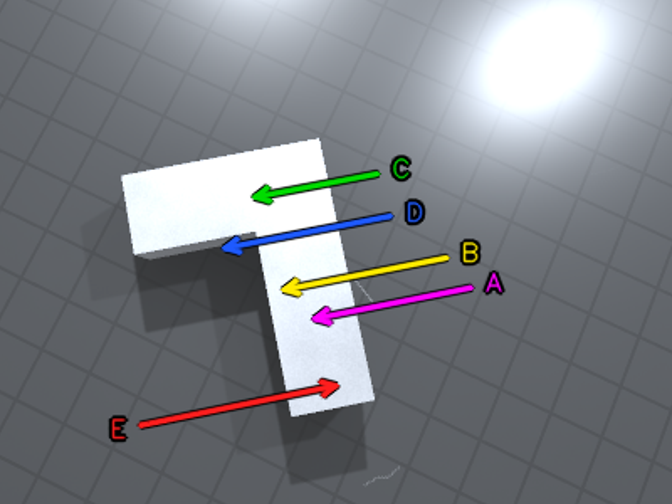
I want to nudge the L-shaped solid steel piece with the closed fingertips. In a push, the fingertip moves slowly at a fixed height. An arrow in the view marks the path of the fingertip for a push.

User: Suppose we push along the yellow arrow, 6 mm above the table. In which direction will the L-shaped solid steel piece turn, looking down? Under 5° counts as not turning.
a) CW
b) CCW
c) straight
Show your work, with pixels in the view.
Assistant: The push goes from (446, 257) to (284, 289).
In the view, it goes mostly left.
The center of mass is at (267, 253).
The push's line passes below the center of mass.
Pushing left, below the center of mass, turns it clockwise.
Answer: a
